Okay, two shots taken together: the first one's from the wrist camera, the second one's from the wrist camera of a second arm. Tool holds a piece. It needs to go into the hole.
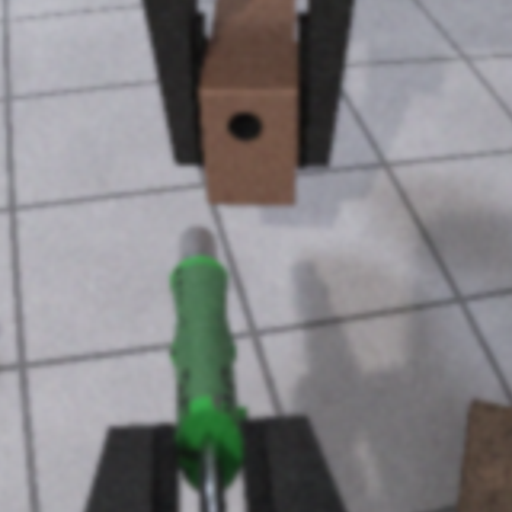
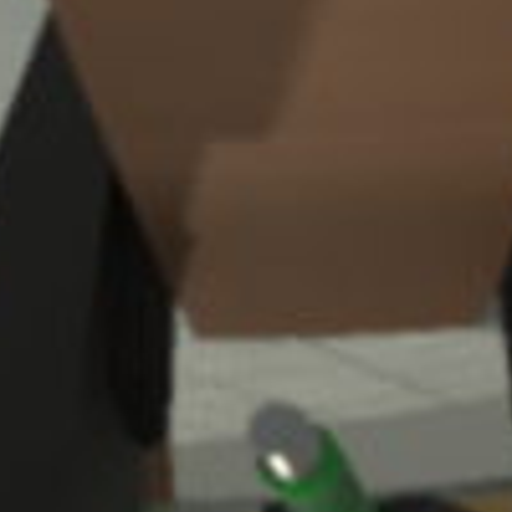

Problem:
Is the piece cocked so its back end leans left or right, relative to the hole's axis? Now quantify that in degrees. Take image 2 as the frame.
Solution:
7 degrees right

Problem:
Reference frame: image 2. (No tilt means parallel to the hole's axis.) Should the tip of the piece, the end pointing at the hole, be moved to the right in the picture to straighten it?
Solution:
Yes
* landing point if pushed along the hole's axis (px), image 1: (217, 97)
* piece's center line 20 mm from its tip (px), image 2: (313, 482)
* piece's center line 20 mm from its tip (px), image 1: (202, 328)
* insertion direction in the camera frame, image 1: [0.11, -0.66, 0.74]
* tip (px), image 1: (196, 242)
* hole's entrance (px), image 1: (245, 126)

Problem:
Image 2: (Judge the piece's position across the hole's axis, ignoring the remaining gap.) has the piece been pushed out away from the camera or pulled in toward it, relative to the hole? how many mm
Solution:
pulled in toward the camera, 5.8 mm

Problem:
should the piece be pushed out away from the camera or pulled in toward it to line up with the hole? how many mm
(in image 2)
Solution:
pushed out away from the camera, 5.8 mm
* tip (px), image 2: (277, 428)
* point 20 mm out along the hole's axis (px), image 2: (326, 305)
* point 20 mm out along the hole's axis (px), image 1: (239, 191)

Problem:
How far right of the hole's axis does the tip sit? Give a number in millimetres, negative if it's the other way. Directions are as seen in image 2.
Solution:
-5.9

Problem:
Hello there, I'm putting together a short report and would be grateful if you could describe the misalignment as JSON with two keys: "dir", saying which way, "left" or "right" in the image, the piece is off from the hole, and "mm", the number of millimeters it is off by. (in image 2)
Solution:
{"dir": "left", "mm": 5.9}

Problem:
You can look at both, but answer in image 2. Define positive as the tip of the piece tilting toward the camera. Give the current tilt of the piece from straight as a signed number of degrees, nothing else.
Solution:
-9

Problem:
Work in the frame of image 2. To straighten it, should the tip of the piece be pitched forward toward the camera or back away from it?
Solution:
The tip should be pitched forward toward the camera.
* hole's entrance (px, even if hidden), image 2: (321, 228)
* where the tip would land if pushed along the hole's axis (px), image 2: (245, 323)
